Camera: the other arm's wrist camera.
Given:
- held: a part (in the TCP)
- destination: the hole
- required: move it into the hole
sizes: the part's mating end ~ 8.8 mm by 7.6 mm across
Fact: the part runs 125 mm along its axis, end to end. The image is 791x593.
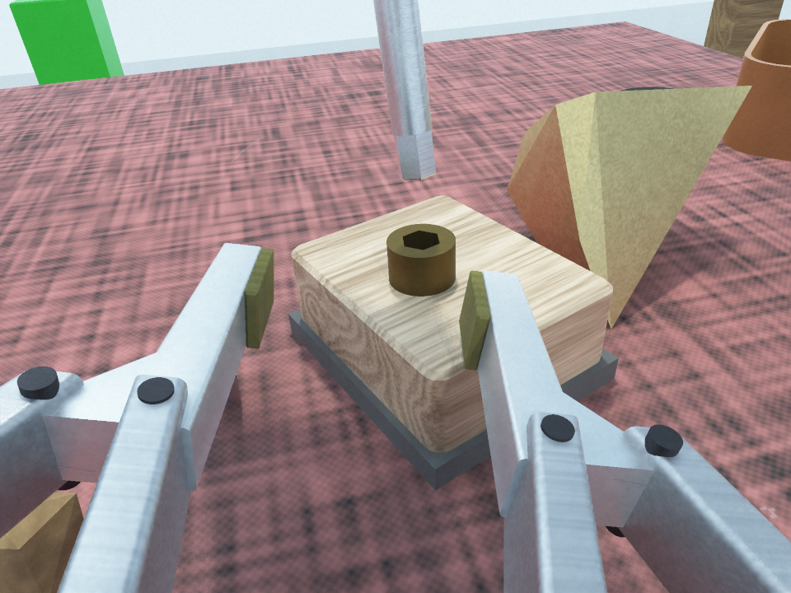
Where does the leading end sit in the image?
(417, 175)

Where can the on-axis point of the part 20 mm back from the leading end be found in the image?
(405, 82)

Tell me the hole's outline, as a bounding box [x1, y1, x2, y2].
[402, 230, 439, 249]

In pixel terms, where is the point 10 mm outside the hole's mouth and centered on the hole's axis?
(419, 201)

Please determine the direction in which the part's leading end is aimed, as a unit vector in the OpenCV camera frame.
[0.14, 0.88, 0.46]

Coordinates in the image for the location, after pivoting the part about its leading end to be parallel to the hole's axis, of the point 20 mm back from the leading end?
(414, 83)

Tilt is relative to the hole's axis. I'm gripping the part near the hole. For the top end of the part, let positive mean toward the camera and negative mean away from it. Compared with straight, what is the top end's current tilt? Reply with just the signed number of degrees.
-7

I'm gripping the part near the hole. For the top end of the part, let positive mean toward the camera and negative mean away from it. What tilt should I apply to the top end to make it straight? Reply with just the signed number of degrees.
7

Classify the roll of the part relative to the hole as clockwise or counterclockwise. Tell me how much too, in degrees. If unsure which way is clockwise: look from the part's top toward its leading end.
5° counterclockwise

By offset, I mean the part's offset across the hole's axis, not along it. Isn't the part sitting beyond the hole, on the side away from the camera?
Yes

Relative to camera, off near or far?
Far

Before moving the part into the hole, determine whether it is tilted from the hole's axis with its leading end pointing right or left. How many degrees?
5° right

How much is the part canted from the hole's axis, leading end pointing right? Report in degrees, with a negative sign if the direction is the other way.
5
